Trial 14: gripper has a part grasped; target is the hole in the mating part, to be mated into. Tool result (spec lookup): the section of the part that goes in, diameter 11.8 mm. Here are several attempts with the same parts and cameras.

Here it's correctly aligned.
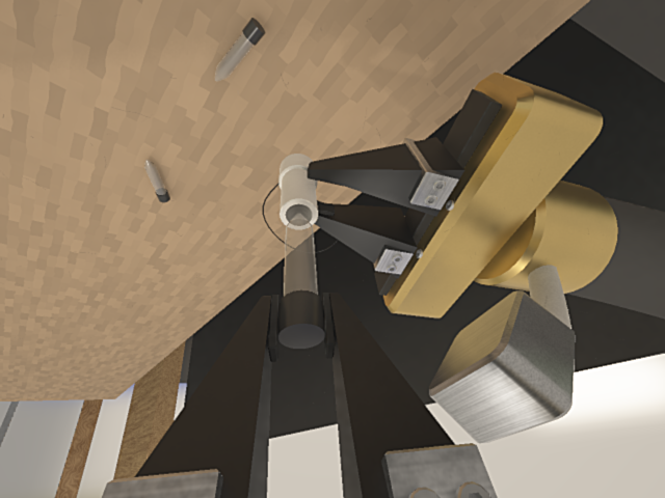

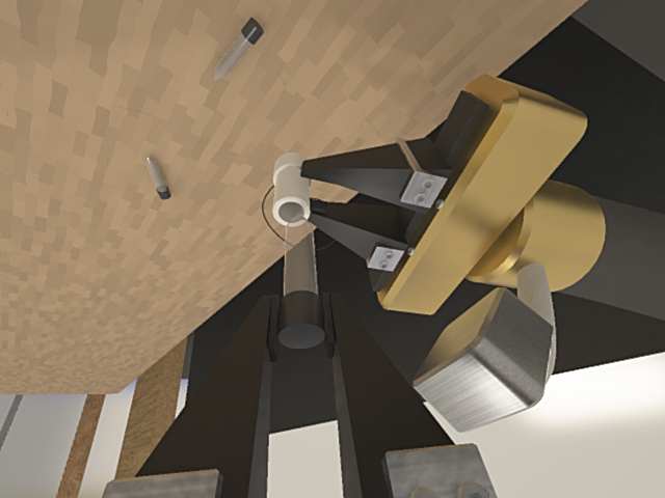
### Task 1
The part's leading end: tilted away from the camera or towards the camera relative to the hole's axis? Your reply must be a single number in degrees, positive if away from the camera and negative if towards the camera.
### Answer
0

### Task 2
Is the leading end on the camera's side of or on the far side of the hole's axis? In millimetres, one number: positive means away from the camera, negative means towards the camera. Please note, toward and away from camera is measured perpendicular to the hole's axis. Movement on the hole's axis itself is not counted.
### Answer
-1.8

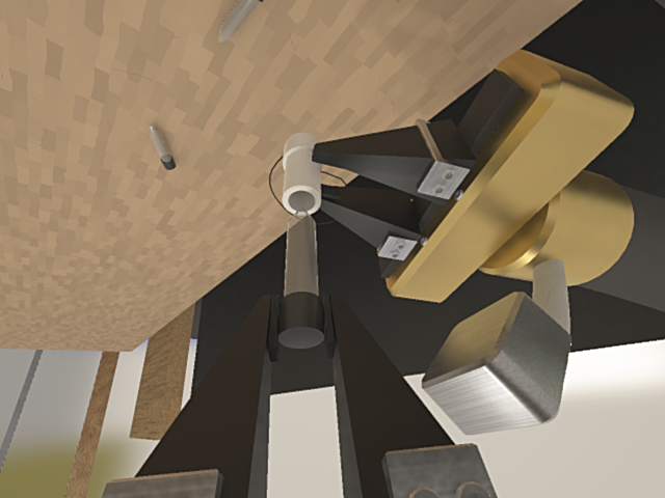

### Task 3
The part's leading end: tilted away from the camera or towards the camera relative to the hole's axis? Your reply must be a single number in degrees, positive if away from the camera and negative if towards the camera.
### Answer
3

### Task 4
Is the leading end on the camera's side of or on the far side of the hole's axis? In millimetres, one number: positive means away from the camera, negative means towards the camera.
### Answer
2.9
